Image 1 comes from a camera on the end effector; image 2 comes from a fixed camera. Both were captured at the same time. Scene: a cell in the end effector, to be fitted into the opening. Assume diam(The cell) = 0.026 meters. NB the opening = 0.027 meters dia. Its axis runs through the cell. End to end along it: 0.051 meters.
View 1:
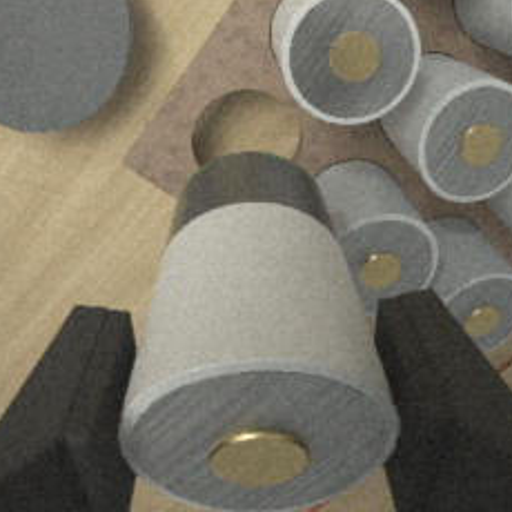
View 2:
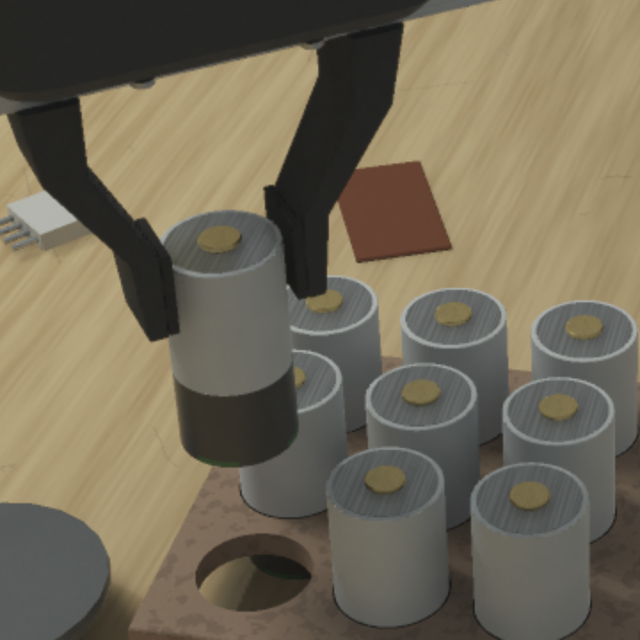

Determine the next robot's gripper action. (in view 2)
It's lined up and straight, so slide it straight in.
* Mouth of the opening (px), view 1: (247, 142)
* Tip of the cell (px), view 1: (250, 219)
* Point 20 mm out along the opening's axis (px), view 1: (248, 174)
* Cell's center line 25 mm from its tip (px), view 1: (254, 305)
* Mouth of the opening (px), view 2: (254, 571)
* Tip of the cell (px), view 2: (239, 431)
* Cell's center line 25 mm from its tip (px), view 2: (230, 339)
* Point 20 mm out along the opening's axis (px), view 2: (247, 503)
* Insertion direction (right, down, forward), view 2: [0.00, 0.86, 0.51]
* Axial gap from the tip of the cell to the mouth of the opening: 40 mm
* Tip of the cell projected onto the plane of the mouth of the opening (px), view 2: (254, 571)
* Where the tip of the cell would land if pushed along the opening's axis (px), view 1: (247, 142)

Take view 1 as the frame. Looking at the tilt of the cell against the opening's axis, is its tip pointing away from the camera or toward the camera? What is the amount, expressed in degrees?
0°
